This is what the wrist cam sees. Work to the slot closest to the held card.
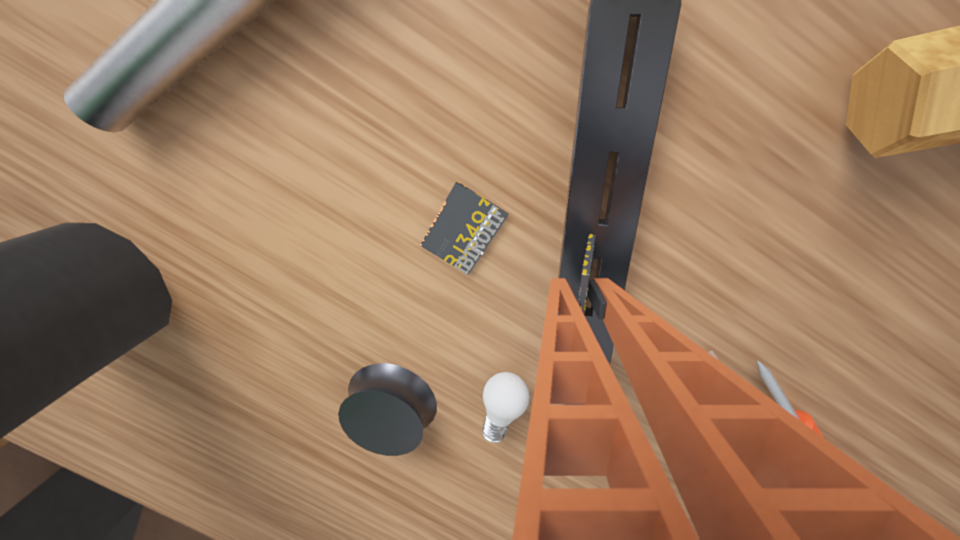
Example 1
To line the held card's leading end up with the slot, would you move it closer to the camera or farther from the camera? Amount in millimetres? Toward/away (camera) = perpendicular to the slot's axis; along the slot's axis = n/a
Farther, 10.9 mm
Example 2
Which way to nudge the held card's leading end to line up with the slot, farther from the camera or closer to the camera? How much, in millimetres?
Farther, 10.9 mm
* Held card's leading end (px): [588, 265]
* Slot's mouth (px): [592, 288]
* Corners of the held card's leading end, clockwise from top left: [589, 234], [595, 234], [587, 293], [581, 292]
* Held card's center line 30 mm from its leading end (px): [581, 306]
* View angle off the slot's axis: 29°
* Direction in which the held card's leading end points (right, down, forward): [0.30, -0.43, 0.85]
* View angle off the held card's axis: 25°
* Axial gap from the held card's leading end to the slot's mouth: 1.4 mm
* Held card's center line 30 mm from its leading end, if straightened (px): [598, 307]
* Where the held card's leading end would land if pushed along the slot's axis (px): [587, 263]
